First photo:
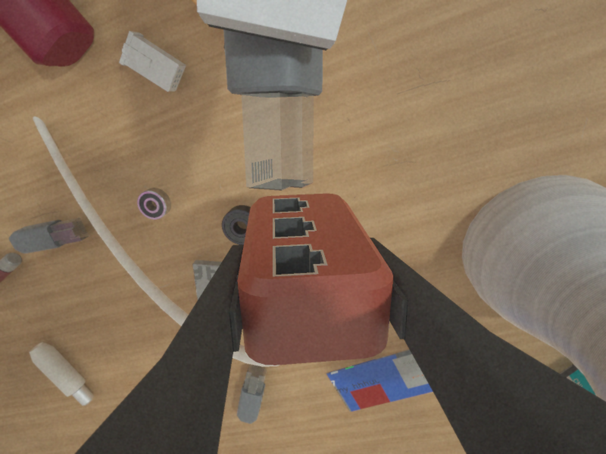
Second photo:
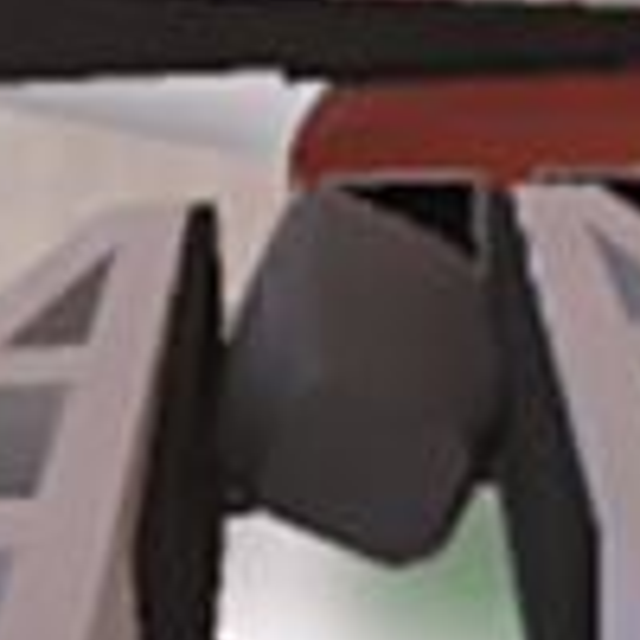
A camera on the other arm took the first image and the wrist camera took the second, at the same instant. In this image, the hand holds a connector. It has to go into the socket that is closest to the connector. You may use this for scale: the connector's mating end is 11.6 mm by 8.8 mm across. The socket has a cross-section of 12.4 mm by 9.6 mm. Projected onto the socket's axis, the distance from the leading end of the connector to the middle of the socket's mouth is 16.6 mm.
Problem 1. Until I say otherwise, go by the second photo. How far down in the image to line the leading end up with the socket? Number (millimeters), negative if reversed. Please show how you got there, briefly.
Leading end at x=352, y=245, socket at x=404, y=223
Gap along the axis ≈ 16.6 mm
Pushed straight in, it lands at x=368, y=198
Its miss has a component of 23.9 px up in the image
Scale that way ≈ 11.61 px/mm
Offset = 23.9 / 11.61 = 2.1 mm
Answer: 2.1
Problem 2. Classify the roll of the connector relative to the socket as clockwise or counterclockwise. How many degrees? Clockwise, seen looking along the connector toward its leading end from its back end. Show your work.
Across its leading end, its midline runs from x=281, y=213 to x=422, y=276
Matched to the socket, that would run from x=275, y=248 to x=430, y=241
So it's rolled about 27° clockwise
Answer: 27° clockwise
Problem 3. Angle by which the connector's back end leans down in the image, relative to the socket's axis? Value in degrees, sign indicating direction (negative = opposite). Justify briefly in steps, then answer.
Leading end at x=352, y=245
30 mm back along its center line: x=358, y=376
If it were straight, that would be at x=312, y=366
The difference has a component of 9.2 px down in the image
At about 16.52 px/mm, that's 9.2 / 16.52 = 0.6 mm
Its back end leans asin(0.6 / 30) = 1° that way, so its leading end points up in the image
Answer: 1
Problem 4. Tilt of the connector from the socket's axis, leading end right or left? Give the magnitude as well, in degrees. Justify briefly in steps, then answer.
Leading end at x=352, y=245
30 mm back along its center line: x=358, y=376
If it were straight, that would be at x=312, y=366
The difference has a component of 45.9 px right
At about 17.2 px/mm, that's 45.9 / 17.2 = 2.7 mm
Its back end leans asin(2.7 / 30) = 5° that way, so its leading end points left
Answer: 5° left
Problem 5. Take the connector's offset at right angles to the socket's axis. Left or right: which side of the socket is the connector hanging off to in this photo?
left
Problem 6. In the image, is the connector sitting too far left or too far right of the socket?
Left
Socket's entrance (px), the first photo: x=293, y=258
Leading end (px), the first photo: x=279, y=184
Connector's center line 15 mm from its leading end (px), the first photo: x=277, y=94
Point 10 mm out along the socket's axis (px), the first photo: x=292, y=212
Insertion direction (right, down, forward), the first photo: [0.02, 0.93, 0.37]
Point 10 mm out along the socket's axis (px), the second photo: x=397, y=251
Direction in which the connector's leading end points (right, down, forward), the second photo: [0.01, -0.22, 0.97]
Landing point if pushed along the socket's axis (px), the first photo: x=283, y=266
